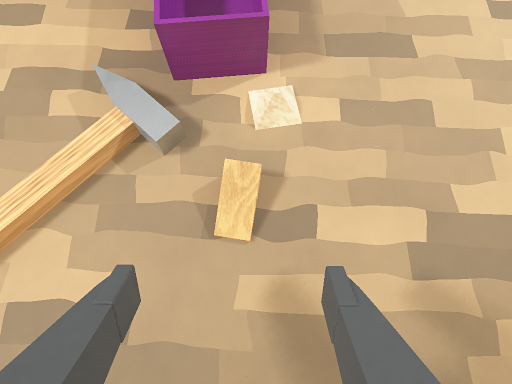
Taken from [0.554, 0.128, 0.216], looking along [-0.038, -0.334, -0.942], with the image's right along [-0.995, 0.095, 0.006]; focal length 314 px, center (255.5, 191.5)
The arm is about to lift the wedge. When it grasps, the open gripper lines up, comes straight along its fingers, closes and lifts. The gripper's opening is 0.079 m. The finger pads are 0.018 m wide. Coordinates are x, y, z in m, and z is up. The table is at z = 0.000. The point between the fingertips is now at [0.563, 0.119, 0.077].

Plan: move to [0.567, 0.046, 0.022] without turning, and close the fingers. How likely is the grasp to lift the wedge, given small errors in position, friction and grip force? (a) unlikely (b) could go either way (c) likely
b
